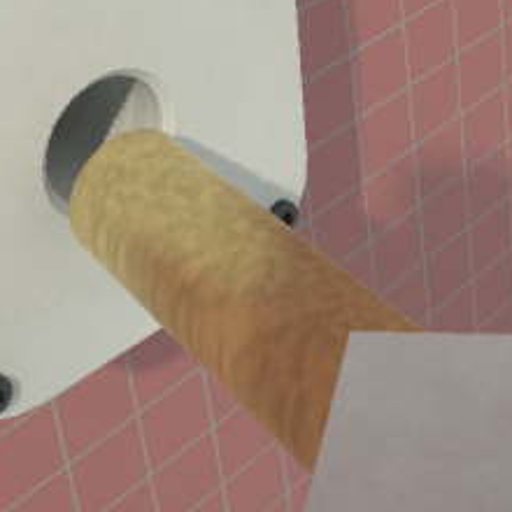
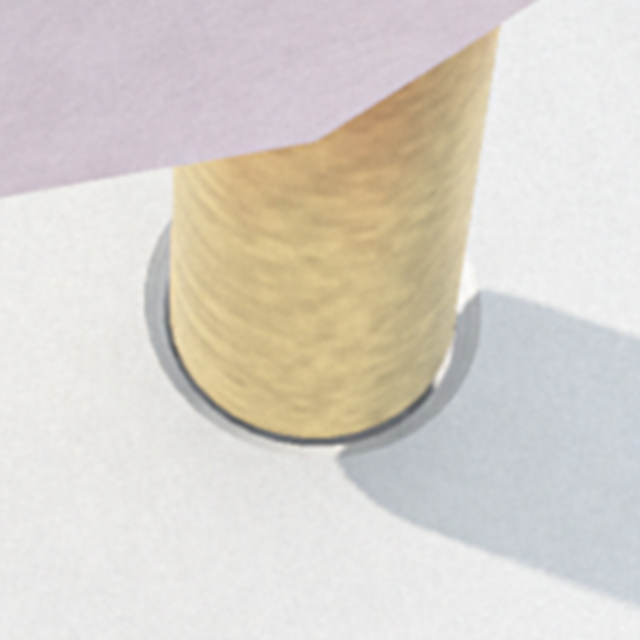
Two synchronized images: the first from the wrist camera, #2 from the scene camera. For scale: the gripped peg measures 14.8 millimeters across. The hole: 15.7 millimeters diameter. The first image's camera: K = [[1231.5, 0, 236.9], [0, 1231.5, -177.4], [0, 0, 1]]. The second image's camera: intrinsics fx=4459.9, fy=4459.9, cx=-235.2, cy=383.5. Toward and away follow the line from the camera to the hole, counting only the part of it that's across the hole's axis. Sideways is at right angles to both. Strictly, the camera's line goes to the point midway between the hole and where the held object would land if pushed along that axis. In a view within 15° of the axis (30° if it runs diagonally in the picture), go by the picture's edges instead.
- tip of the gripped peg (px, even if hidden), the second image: (311, 323)
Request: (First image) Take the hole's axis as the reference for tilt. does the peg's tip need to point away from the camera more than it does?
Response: no
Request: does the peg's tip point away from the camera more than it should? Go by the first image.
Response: yes
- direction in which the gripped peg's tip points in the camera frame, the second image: [0.08, 0.41, 0.91]
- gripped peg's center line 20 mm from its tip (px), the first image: (224, 275)
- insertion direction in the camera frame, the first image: [-0.64, -0.20, 0.74]
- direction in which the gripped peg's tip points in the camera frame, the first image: [-0.58, -0.21, 0.79]
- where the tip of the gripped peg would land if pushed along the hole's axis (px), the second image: (303, 353)
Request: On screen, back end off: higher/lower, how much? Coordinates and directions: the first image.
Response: Lower, 3°
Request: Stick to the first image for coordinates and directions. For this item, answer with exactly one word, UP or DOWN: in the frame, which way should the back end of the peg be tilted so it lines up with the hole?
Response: UP
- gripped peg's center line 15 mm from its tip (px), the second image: (322, 195)
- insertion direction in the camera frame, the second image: [0.00, 0.43, 0.90]
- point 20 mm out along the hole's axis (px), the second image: (357, 123)
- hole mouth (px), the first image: (111, 145)
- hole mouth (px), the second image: (312, 304)
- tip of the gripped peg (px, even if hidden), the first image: (120, 184)
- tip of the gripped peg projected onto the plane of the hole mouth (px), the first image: (101, 170)
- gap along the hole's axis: 3.7 mm
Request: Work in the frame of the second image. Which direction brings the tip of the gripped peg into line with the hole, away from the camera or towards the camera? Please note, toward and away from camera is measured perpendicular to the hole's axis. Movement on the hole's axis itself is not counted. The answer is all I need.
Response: away
